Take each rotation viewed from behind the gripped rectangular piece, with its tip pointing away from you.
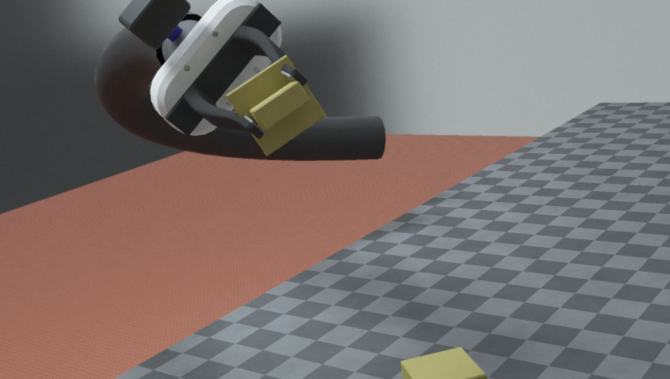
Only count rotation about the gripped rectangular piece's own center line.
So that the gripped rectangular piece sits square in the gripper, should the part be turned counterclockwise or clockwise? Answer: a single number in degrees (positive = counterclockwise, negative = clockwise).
-17
